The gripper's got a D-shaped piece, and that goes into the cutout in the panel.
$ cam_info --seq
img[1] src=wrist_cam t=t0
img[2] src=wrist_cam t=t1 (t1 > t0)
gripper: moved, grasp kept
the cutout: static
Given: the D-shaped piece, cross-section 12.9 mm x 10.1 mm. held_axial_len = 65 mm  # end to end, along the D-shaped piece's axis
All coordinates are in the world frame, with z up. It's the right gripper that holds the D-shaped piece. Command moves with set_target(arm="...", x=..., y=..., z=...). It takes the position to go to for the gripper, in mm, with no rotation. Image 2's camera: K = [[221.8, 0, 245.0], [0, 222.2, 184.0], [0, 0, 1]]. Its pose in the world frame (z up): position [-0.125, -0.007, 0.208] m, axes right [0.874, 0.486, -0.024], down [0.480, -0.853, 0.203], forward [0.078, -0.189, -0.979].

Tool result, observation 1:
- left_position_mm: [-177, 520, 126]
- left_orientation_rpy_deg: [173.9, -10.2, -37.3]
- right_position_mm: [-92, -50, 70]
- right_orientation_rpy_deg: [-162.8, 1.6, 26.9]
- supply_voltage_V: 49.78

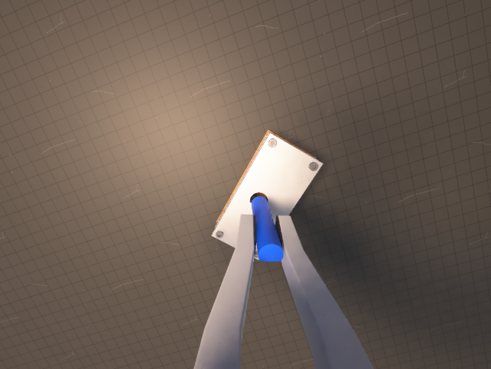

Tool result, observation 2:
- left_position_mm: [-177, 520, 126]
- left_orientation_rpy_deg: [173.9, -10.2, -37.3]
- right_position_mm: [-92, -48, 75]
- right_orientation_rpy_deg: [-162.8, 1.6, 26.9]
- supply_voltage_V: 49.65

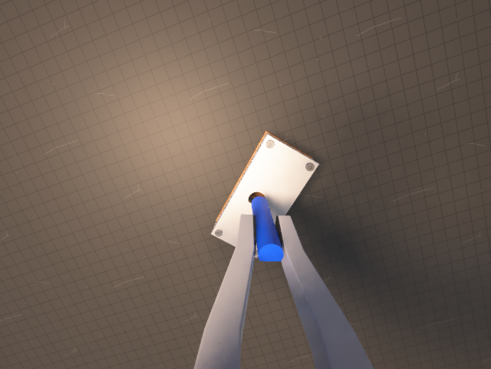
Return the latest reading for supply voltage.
49.65 V
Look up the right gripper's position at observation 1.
[-92, -50, 70]
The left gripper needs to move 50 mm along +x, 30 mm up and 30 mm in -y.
set_target(arm="left", x=-127, y=490, z=156)
